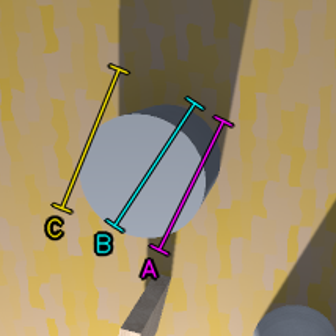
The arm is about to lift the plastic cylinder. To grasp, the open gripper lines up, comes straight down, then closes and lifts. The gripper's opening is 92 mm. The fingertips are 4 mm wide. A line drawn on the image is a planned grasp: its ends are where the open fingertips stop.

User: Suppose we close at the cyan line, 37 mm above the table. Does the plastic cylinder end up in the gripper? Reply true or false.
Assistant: true
